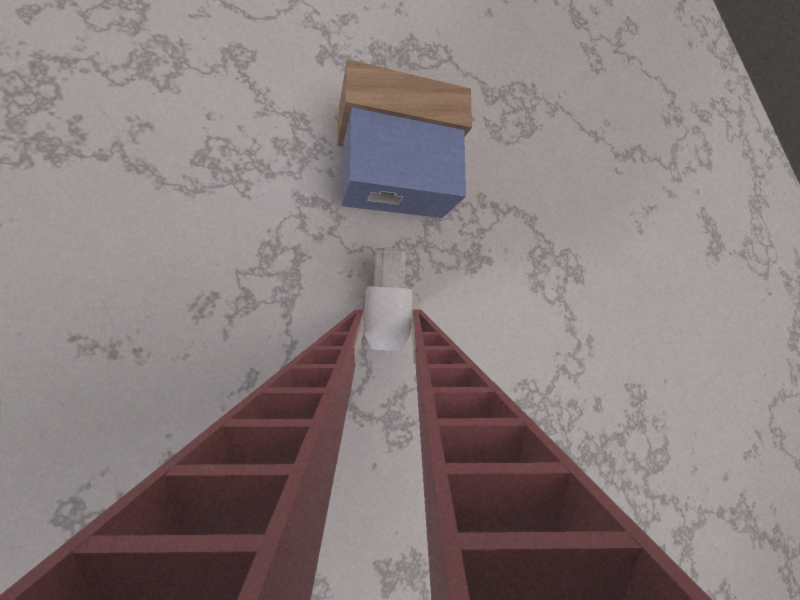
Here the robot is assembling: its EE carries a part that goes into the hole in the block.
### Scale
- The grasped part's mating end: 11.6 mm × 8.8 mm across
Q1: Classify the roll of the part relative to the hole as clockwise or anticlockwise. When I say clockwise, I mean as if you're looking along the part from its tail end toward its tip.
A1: anticlockwise
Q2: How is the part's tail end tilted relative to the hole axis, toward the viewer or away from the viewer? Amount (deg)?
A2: away, 7°
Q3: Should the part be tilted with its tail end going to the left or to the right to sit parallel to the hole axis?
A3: right
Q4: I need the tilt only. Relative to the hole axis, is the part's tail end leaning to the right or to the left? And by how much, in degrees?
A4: left, 3°
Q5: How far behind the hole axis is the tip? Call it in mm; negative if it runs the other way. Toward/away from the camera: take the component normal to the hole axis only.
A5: 0
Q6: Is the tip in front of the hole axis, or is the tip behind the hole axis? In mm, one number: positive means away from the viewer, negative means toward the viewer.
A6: 0
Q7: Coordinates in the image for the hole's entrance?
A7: [385, 198]
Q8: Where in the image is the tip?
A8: [391, 249]
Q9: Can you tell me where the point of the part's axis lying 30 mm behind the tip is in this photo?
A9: [387, 327]
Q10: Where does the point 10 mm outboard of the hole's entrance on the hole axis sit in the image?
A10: [384, 222]
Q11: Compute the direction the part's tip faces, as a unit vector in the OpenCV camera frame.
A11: [0.05, -1.00, 0.04]
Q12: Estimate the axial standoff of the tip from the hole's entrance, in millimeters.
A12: 21 mm
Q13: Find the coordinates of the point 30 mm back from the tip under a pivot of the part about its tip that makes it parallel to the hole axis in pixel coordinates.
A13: [391, 327]
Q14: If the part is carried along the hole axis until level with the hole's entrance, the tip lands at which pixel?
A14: [391, 198]
